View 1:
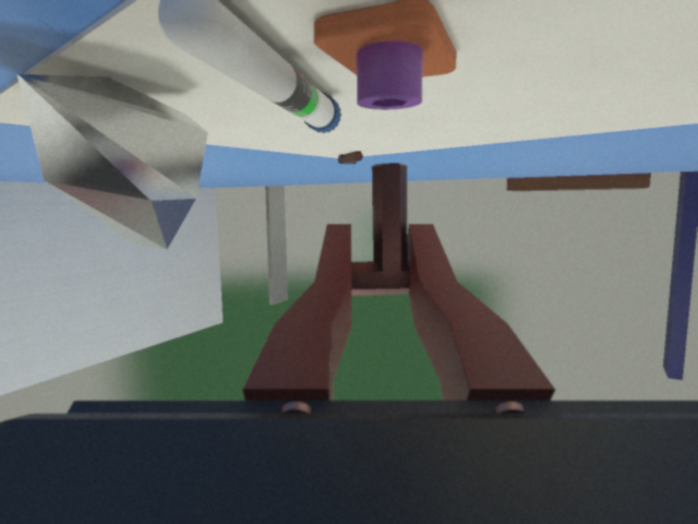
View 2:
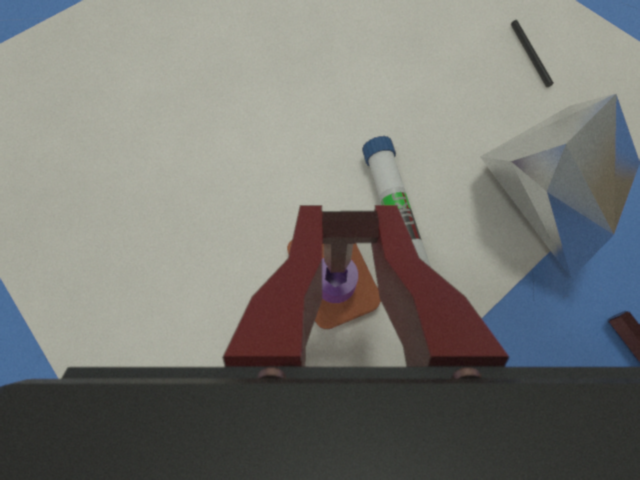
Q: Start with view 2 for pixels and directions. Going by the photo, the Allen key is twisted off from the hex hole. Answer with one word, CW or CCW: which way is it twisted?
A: CW
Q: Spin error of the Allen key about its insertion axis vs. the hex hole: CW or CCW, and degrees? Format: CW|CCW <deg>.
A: CW 22
